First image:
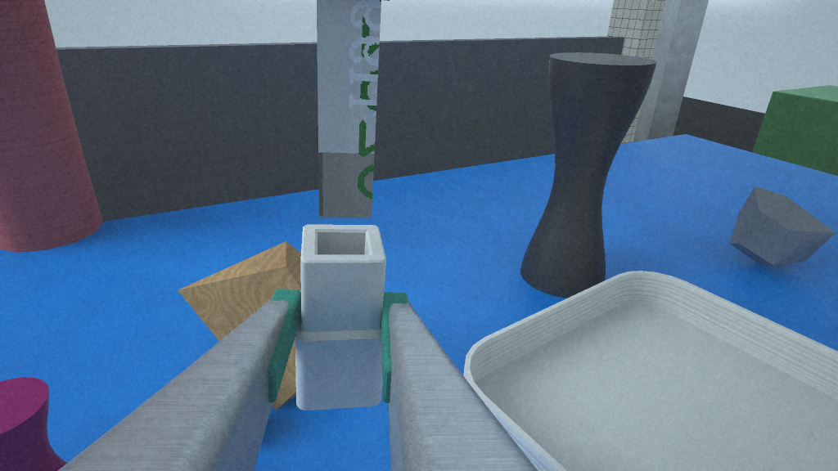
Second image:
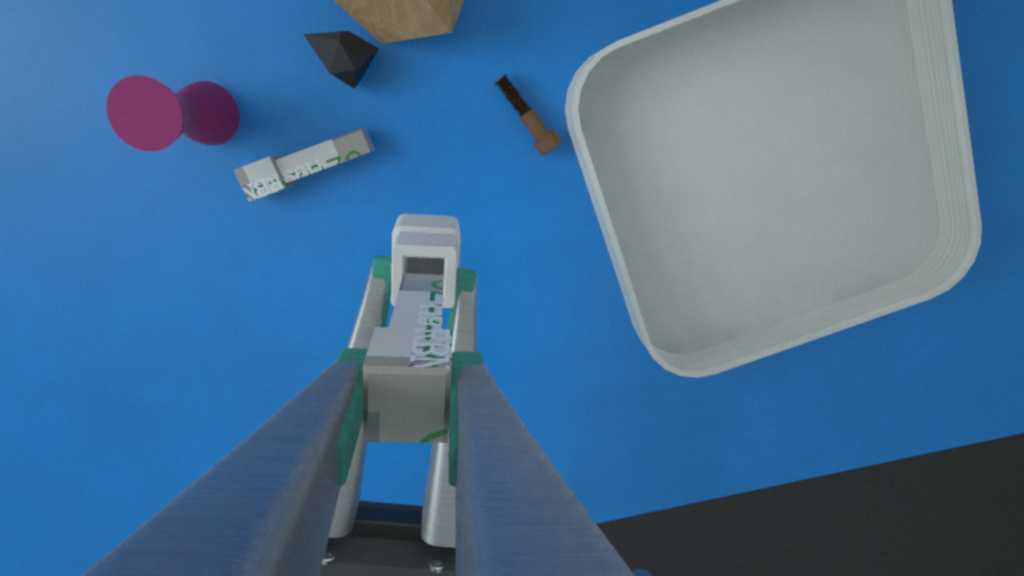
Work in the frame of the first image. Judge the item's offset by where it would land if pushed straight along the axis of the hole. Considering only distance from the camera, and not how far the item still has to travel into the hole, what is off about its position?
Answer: It is too close to the camera
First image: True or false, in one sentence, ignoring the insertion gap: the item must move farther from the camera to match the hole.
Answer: True, it must move farther from the camera.
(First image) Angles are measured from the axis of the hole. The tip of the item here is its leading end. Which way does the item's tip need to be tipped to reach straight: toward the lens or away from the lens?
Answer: Toward the lens, by 2°.
